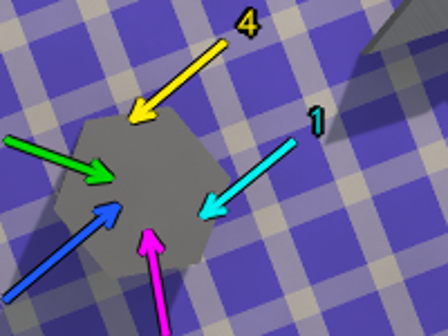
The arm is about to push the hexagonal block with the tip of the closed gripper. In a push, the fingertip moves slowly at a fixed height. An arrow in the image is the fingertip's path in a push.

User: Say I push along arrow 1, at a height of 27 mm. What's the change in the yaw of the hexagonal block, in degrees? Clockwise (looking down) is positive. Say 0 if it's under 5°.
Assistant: 27
